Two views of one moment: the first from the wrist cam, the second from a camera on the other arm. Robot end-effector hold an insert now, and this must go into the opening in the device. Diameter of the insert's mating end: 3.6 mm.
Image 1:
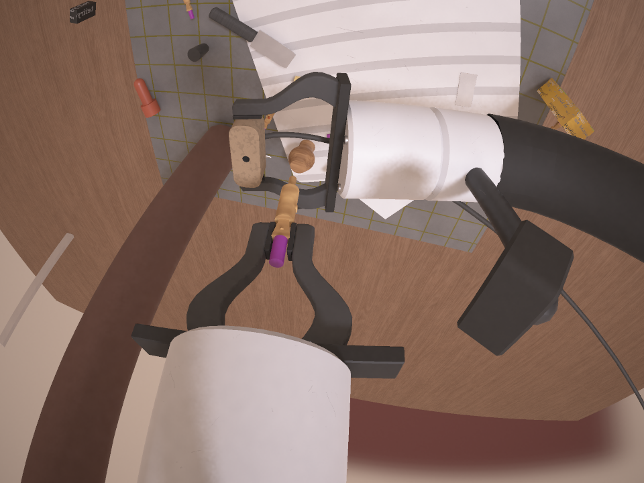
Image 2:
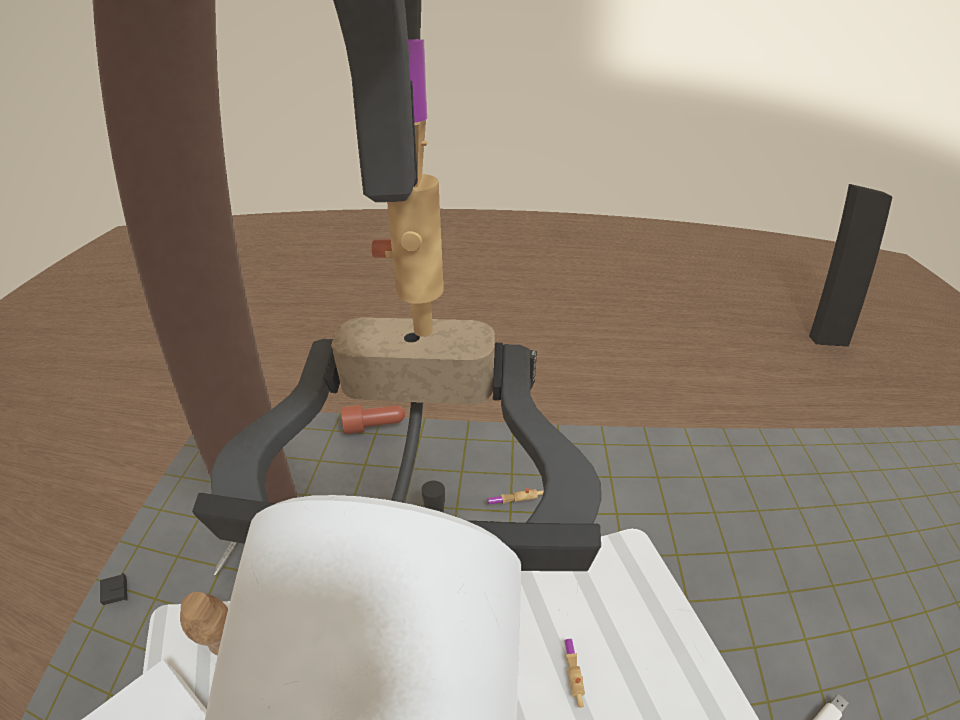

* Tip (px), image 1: [292, 178]
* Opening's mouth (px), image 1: [245, 159]
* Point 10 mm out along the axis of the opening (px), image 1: [241, 169]
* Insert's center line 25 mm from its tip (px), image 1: [285, 214]
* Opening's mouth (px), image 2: [411, 337]
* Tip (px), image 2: [423, 331]
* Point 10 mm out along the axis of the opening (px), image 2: [408, 306]
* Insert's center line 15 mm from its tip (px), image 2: [417, 261]
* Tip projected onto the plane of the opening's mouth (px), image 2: [431, 422]
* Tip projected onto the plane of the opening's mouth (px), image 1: [298, 149]
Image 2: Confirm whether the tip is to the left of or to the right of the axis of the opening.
Right
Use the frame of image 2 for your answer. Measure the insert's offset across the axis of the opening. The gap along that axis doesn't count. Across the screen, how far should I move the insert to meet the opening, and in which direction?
2.7 mm to the left
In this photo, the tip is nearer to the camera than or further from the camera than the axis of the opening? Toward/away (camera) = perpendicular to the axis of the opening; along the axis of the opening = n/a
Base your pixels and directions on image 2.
Nearer
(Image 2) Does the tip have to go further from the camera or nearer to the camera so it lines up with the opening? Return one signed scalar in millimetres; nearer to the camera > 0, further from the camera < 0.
-31.5
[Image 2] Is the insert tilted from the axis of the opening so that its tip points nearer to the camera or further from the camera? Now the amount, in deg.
0°
